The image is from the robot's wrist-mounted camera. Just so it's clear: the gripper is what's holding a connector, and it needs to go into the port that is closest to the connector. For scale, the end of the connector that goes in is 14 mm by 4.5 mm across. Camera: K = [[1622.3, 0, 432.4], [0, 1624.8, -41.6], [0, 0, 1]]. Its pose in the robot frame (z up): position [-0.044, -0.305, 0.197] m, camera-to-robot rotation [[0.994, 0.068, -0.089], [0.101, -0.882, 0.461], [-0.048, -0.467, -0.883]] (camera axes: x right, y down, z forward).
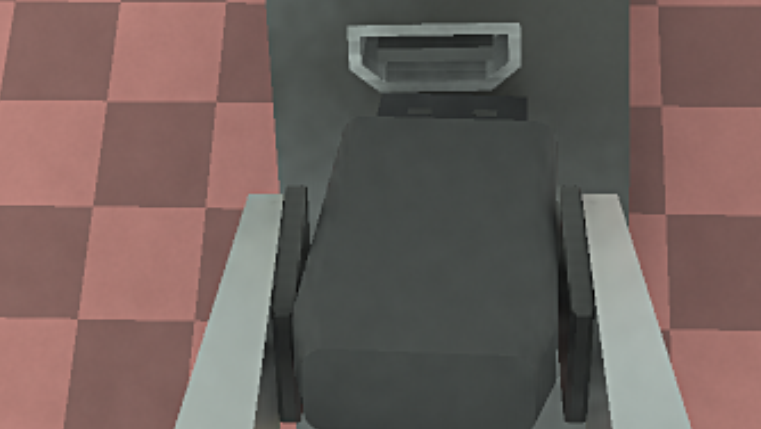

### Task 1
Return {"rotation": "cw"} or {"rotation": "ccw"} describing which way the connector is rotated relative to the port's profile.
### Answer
{"rotation": "cw"}
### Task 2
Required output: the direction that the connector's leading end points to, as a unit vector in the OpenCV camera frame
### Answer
[0.07, -0.33, 0.94]
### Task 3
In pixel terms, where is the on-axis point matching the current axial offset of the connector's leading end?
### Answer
[434, 59]
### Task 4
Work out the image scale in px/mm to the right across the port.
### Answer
10.4
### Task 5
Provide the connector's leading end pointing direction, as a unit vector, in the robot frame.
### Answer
[-0.04, 0.73, -0.68]
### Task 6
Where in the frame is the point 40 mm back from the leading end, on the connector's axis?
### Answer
[424, 343]
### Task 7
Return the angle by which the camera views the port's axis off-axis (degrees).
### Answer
23°
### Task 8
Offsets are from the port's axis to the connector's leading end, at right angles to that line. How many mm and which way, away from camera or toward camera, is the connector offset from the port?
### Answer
5.7 mm away from the camera.
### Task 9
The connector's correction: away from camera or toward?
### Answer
Toward the camera.
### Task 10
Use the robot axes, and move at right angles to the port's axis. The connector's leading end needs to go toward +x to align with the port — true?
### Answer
No
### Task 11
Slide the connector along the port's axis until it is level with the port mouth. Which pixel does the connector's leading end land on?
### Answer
[454, 113]
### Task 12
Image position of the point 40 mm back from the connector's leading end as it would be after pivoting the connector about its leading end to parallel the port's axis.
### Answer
[444, 342]
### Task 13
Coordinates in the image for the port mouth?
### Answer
[434, 57]
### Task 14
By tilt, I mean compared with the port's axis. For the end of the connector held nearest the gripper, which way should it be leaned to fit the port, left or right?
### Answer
right
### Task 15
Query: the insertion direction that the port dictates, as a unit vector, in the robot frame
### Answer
[-0.07, 0.73, -0.68]
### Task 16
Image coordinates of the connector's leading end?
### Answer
[454, 115]
